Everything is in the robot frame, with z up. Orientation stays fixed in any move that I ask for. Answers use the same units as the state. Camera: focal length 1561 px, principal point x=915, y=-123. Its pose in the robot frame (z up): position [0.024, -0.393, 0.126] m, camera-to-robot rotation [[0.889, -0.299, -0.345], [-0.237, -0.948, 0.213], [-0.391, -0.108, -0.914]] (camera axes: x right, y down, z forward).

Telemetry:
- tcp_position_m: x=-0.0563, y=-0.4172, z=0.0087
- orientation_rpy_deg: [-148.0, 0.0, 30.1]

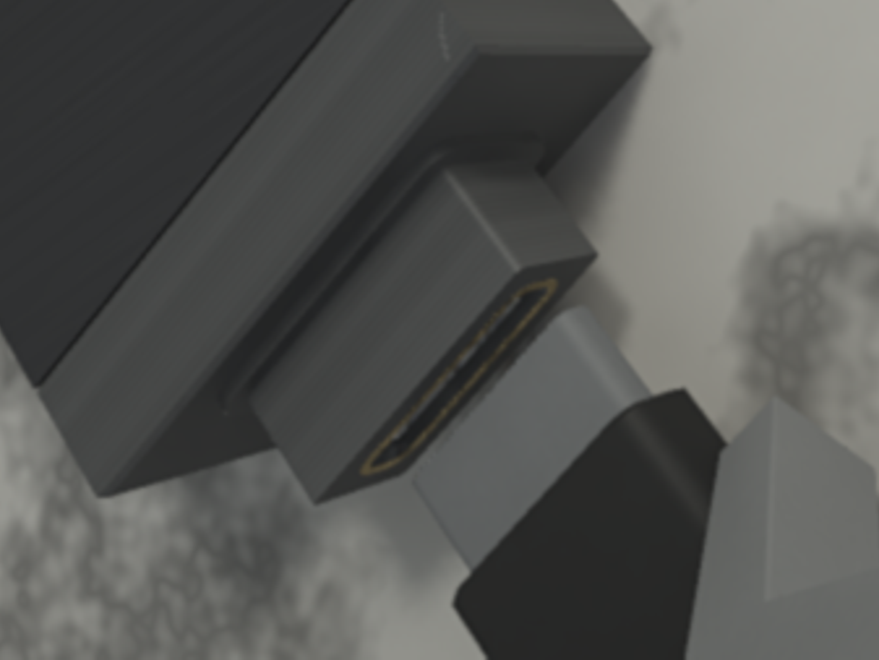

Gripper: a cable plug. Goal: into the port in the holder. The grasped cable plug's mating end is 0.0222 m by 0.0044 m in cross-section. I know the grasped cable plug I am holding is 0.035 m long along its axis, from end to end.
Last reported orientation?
[-148.0, 0.0, 30.1]
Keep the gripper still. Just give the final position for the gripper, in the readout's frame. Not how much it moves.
x=-0.0563, y=-0.4172, z=0.0087
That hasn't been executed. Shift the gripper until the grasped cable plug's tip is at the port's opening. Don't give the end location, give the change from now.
x=-0.0023, y=0.0021, z=0.0017
